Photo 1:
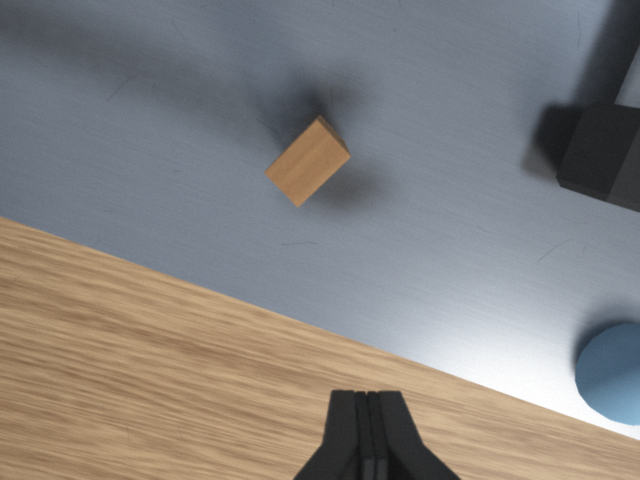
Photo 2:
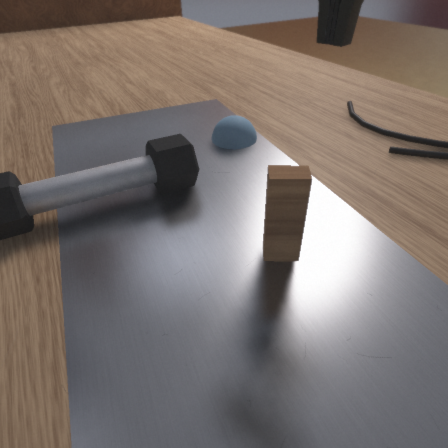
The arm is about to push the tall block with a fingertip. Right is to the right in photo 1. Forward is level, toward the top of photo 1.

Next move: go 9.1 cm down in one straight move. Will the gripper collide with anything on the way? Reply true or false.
false
